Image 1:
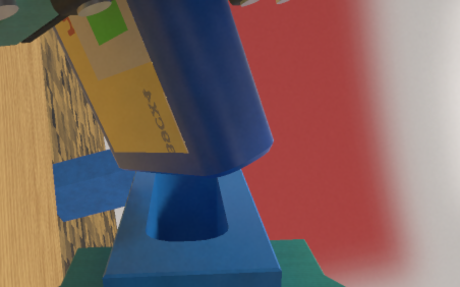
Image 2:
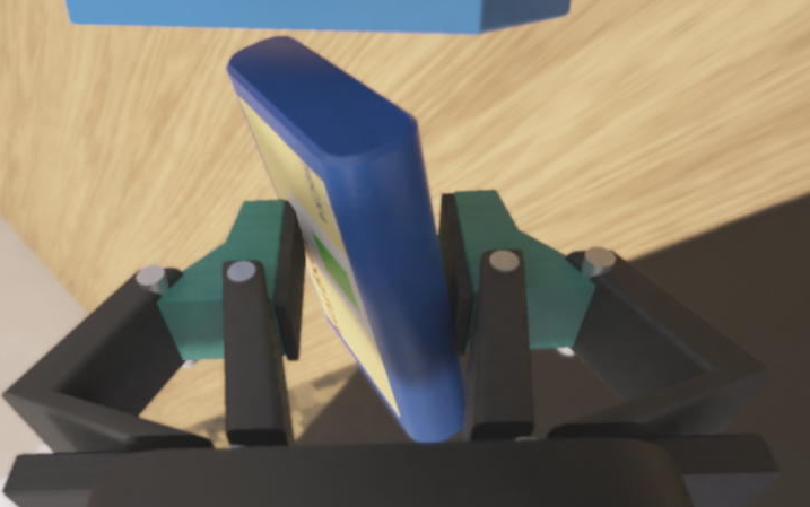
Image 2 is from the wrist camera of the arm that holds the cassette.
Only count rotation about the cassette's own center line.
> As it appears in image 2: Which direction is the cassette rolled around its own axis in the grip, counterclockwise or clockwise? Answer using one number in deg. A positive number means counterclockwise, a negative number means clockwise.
27
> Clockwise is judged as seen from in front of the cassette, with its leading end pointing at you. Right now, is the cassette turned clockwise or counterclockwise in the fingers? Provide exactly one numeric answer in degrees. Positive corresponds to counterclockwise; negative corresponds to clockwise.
27
